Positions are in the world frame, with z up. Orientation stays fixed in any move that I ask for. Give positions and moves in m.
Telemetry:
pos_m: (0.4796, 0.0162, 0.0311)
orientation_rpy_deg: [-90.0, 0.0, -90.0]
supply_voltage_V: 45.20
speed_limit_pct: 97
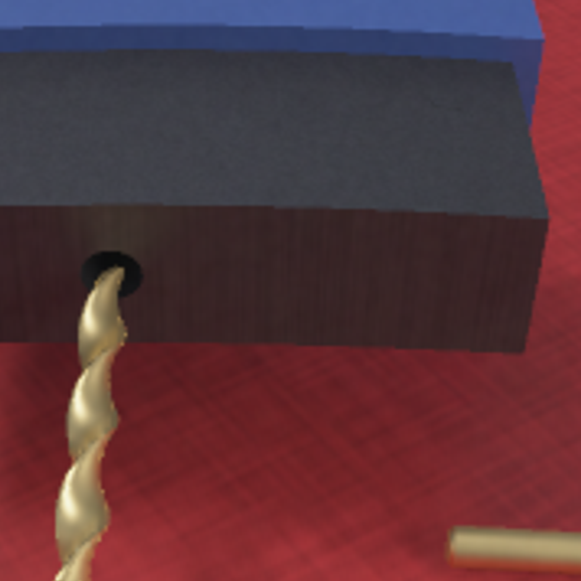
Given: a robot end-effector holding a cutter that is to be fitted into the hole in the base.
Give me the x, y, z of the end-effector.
(0.4796, 0.0162, 0.0311)
